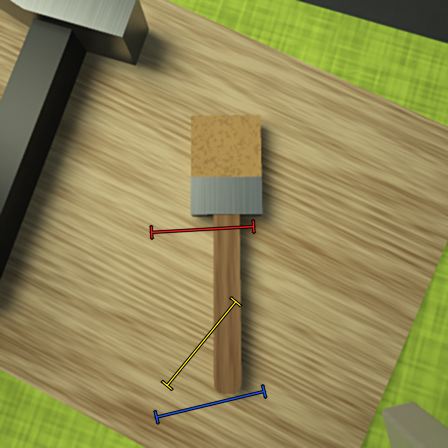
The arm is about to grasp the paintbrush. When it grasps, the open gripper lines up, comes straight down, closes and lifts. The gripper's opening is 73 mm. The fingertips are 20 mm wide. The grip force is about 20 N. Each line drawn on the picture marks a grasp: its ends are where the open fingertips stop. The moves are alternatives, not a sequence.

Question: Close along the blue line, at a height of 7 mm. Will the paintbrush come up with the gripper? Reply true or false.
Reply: false

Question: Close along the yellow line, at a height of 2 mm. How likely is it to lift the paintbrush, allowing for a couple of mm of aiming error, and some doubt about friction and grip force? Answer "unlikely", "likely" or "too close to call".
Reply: unlikely
